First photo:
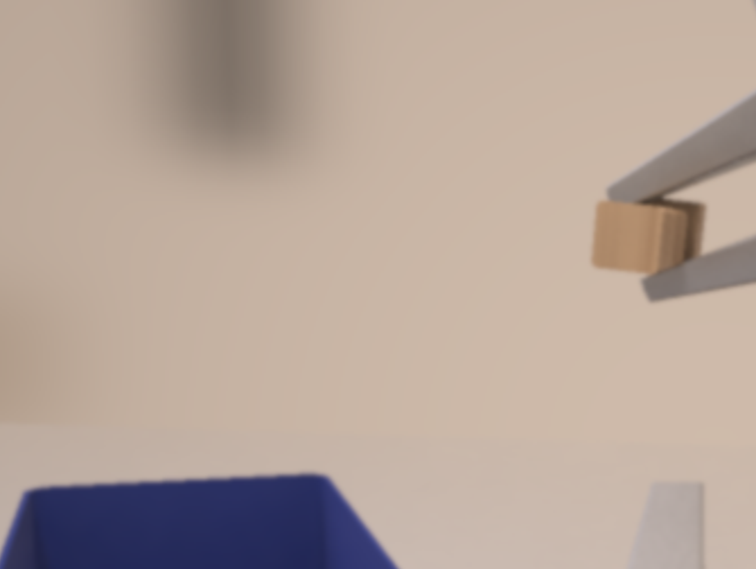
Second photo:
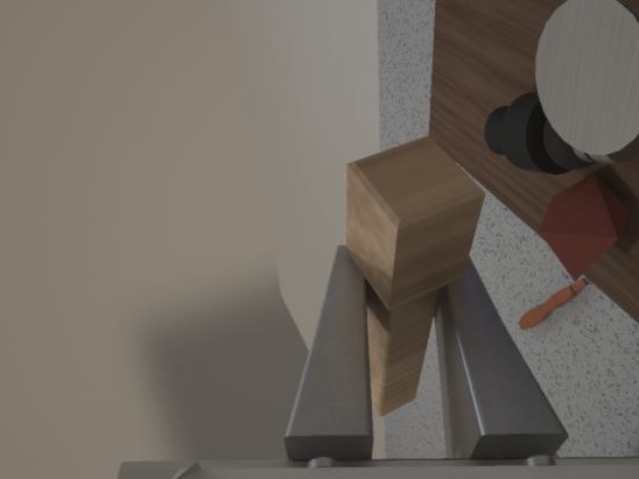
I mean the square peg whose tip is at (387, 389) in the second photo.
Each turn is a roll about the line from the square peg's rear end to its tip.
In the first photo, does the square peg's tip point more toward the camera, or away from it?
Toward
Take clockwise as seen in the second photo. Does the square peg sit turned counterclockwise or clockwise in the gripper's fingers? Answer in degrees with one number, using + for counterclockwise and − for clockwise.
27
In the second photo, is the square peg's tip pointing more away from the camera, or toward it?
Away
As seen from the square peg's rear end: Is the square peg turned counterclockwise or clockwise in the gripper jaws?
Counterclockwise
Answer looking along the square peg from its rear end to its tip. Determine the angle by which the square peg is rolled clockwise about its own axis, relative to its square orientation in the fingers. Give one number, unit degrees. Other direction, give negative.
-27
